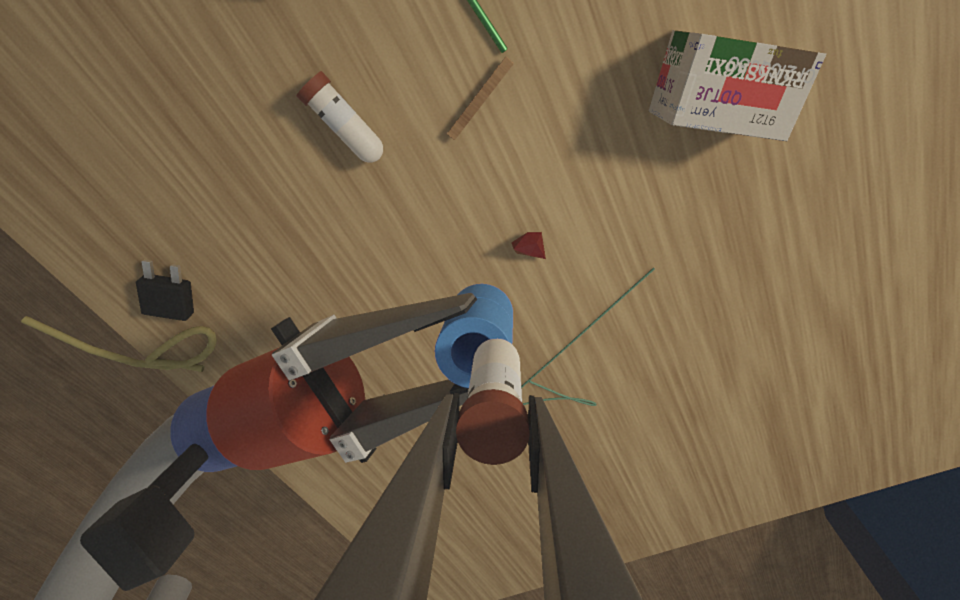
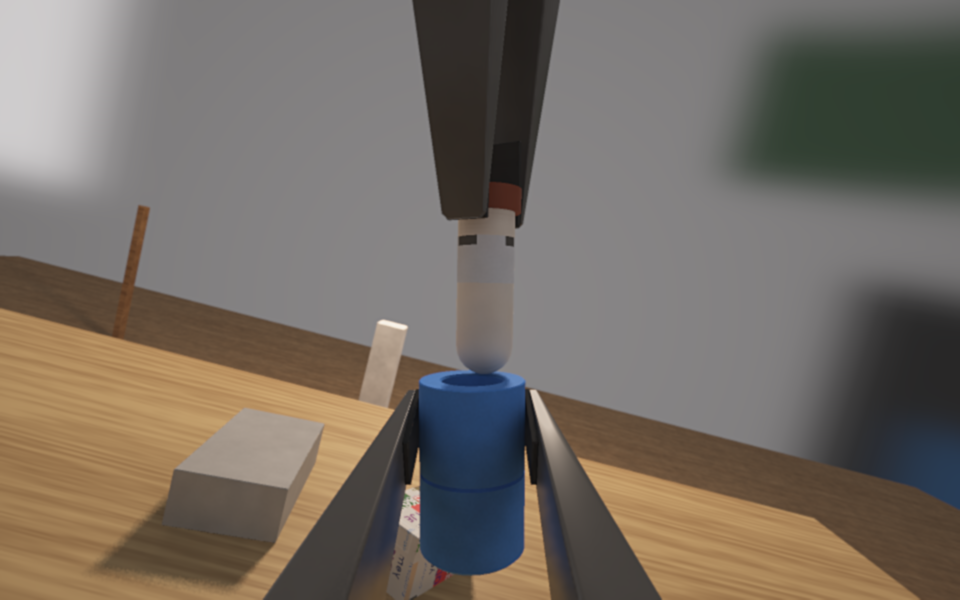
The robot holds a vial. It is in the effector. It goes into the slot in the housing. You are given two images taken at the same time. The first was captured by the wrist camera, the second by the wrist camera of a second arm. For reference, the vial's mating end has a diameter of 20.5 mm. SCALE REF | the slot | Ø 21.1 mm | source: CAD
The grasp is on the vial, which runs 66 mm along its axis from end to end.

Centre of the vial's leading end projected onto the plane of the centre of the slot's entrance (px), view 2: (483, 373)
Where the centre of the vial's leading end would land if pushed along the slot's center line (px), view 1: (497, 352)

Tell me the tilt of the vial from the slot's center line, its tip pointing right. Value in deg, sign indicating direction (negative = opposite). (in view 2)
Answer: -1
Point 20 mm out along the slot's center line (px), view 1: (468, 373)
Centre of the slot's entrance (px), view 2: (472, 379)
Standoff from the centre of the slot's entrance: 0.2 mm
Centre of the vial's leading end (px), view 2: (483, 373)
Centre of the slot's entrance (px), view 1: (472, 354)
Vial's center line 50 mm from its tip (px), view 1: (494, 408)
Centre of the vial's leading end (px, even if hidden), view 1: (497, 352)

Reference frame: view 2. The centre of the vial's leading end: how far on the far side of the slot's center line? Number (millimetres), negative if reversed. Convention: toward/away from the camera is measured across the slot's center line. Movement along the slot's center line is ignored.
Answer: 10.6

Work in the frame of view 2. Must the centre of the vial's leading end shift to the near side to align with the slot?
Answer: Yes
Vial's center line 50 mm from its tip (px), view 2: (486, 235)

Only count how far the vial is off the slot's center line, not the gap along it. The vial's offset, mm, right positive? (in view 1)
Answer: 11.0 mm

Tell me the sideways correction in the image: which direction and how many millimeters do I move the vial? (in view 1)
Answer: Left, 11.0 mm
